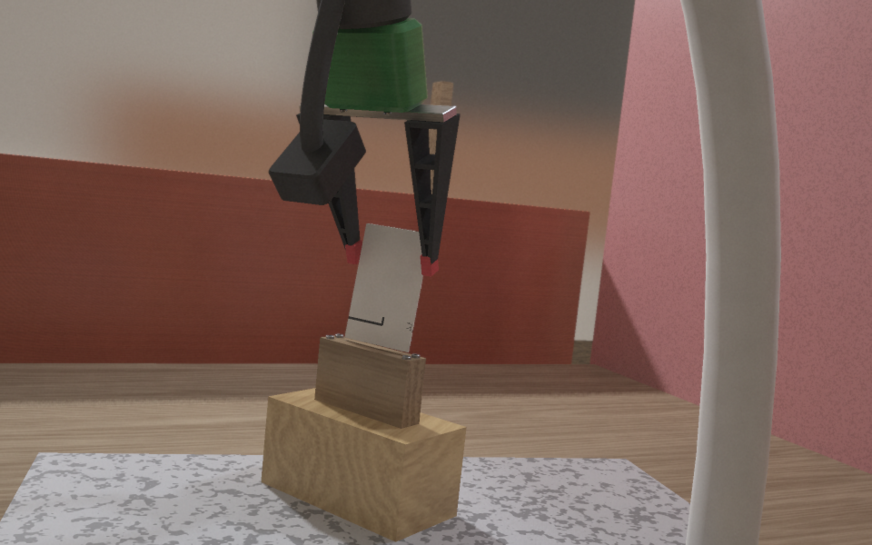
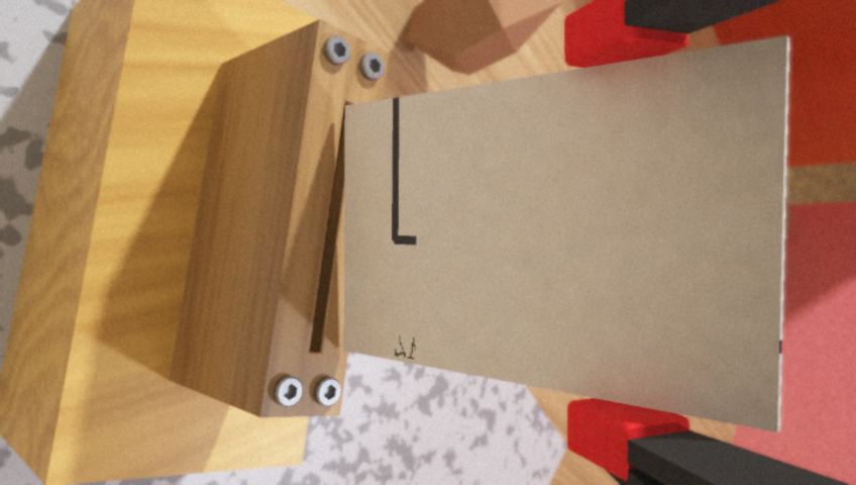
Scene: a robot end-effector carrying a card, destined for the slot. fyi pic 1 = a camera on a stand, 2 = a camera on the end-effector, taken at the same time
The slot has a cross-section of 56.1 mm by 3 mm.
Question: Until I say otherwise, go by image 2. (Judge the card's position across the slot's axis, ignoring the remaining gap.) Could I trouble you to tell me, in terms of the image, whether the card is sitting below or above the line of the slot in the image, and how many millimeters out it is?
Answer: Below, 1 mm
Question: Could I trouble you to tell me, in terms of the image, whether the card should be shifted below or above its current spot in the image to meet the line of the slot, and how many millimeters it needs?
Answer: Above, 1 mm
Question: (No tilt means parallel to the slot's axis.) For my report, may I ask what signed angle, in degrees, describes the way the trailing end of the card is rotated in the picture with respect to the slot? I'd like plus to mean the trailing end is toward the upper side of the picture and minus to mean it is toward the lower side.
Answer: -2°
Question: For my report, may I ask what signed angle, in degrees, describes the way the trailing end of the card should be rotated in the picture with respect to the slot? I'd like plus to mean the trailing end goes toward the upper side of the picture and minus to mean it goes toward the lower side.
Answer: +2°
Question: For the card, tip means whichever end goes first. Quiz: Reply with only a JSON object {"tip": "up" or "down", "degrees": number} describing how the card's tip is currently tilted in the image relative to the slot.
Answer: {"tip": "up", "degrees": 2}
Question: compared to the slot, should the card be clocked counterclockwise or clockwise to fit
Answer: clockwise
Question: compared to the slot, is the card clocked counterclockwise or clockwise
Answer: counterclockwise
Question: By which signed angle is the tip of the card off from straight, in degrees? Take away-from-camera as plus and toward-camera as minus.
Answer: -8°
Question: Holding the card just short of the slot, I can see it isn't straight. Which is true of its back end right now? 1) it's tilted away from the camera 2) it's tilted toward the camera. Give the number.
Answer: 1
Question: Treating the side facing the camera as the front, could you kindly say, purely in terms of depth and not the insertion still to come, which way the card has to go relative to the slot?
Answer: Toward the front
